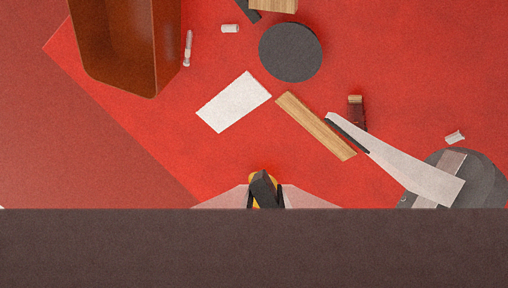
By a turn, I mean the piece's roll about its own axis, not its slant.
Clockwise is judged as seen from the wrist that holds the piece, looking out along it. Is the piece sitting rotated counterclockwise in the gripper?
Yes
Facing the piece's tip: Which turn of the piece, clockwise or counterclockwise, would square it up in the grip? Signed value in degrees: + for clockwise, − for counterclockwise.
-29
